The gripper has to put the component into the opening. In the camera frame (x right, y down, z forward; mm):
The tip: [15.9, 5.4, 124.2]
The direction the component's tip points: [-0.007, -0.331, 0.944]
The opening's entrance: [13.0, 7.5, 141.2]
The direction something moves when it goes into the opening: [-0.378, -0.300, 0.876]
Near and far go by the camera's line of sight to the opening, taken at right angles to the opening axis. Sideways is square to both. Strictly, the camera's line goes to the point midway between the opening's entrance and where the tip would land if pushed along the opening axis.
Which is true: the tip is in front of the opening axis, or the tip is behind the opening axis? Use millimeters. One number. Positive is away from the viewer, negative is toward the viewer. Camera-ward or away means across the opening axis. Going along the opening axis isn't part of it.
-7.2
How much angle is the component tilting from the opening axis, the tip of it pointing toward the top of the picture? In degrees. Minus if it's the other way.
+14
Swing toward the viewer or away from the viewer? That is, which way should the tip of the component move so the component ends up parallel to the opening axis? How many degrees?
17 degrees toward
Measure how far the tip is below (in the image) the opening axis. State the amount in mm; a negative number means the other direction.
-3.8
